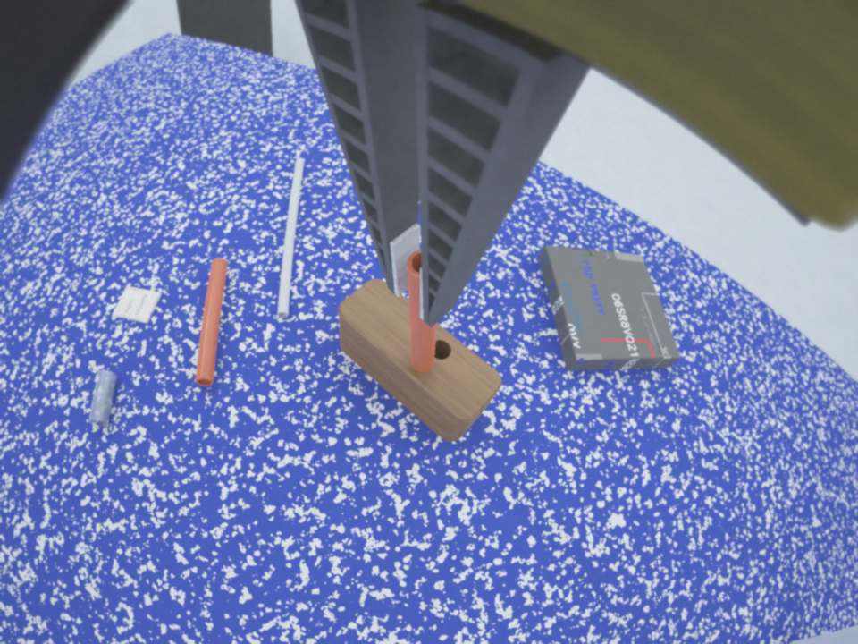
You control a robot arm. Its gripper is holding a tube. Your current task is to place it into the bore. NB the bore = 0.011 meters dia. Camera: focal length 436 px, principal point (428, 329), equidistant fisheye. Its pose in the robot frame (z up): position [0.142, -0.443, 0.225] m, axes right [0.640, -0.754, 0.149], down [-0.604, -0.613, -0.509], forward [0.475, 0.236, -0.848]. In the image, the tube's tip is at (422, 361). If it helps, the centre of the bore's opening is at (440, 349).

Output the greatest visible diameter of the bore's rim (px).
22 px

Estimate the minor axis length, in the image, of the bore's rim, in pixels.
19 px

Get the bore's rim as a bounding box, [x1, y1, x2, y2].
[429, 340, 451, 359]

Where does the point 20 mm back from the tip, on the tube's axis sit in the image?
(423, 345)

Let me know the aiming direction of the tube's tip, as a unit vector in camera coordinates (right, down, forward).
[-0.02, 0.42, 0.91]

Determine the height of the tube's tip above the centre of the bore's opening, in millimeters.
1.7 mm

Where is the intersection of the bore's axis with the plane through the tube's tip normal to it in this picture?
(441, 348)

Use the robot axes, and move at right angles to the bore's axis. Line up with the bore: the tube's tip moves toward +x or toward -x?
+x

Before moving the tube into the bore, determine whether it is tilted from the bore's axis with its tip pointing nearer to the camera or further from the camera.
Further

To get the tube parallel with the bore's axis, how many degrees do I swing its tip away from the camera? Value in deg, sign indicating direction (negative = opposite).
-8

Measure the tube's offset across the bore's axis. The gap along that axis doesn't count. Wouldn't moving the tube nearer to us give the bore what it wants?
No

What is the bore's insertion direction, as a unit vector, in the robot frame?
[0.00, 0.00, -1.00]

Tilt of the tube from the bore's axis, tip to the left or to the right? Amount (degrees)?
Right, 5°

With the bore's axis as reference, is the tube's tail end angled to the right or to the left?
Left

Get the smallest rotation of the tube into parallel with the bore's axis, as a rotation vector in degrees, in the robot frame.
[2, 9, 0]

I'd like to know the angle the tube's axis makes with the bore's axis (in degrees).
10°
